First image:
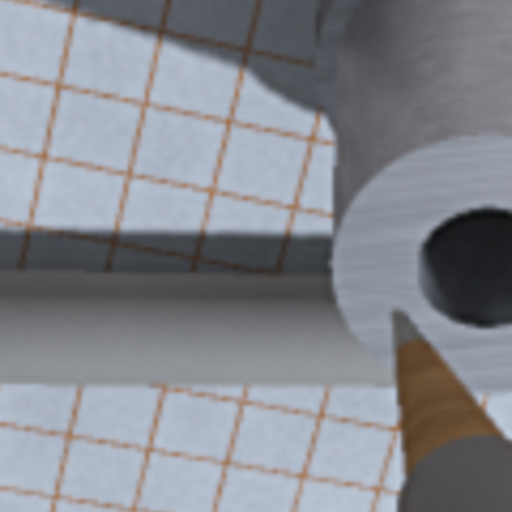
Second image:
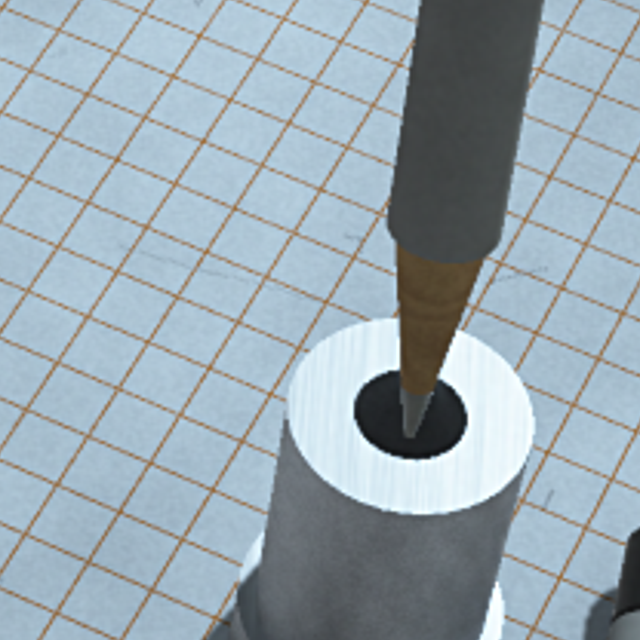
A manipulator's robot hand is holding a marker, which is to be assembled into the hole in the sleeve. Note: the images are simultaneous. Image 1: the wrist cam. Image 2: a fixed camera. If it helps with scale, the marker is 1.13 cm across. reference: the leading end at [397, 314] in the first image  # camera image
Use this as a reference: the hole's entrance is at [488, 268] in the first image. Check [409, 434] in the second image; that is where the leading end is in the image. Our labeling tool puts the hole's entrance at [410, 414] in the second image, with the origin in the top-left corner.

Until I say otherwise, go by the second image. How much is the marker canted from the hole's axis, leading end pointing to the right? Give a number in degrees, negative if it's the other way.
2
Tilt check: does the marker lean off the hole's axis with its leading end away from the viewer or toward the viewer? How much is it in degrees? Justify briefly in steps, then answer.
Leading end at [409, 434]
50 mm back along its center line: [477, 31]
If it were straight, that would be at [480, 103]
The difference has a component of 77.6 px away from the viewer
At about 7.89 px/mm, that's 77.6 / 7.89 = 9.8 mm
Its back end leans asin(9.8 / 50) = 11° that way, so its leading end points toward the viewer
Answer: Toward, 11 deg
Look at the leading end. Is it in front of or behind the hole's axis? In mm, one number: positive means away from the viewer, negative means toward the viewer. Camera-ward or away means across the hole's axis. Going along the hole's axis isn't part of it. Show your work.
The second image: leading end at [409, 434], hole at [410, 414]
The first image: leading end at [397, 314], hole at [488, 268]
Let g be the gap along the axis, d the offset away from the second image's camera, and s the offset to the right in the second image
s ≈ 0.3 mm
In the second image it looks -2.0 mm out along the axis: 0.62 g + 0.78 d = -2.0
In the first image it looks -7.6 mm across the axis (right is positive): 1.0 d - 0.06 s = -7.6
Solving: g = 6.3 mm, d = -7.6 mm
Answer: -7.6
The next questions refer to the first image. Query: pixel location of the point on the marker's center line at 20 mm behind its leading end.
[452, 448]
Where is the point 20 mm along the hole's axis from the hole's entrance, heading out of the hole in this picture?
[497, 406]
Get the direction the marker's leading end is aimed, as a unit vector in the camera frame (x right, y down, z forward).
[-0.35, -0.50, 0.79]
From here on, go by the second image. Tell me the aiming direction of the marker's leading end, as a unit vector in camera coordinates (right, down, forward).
[-0.07, 0.75, 0.66]
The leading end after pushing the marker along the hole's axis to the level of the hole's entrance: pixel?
[401, 470]
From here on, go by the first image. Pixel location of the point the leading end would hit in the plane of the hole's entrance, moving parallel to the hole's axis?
[396, 272]
